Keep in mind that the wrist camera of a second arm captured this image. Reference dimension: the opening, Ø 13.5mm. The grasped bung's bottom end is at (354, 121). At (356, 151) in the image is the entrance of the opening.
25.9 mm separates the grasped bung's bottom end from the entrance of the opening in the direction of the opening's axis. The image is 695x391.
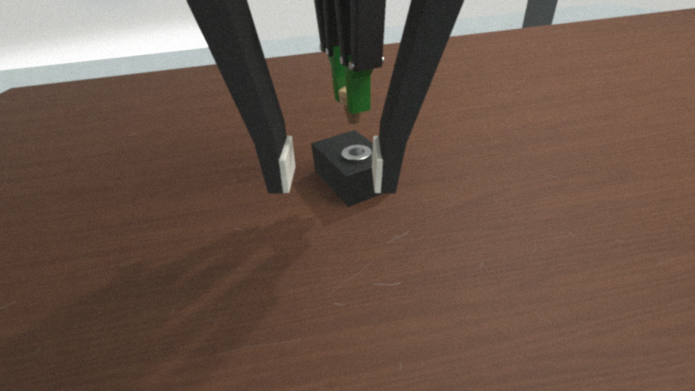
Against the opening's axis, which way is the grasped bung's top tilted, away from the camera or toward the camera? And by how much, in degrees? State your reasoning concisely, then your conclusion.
If it were straight, the grasped bung would be seen about 66° from end-on
It's seen about 70° from end-on
Its top leans 70 - 66 = 4° away from the camera, so its bottom points toward the camera
Final answer: Away, 4°

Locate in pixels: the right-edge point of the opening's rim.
(364, 151)

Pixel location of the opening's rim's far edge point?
(356, 147)

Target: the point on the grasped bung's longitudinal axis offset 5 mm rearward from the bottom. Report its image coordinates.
(353, 115)

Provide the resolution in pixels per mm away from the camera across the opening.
0.6

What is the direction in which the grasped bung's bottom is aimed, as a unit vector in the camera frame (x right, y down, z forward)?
[0.12, 0.84, 0.54]

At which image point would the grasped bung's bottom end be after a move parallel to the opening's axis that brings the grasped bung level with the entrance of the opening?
(356, 151)

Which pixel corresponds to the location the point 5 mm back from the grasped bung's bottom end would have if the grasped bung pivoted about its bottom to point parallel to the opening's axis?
(354, 115)

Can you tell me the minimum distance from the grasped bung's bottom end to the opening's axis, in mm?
0.3 mm
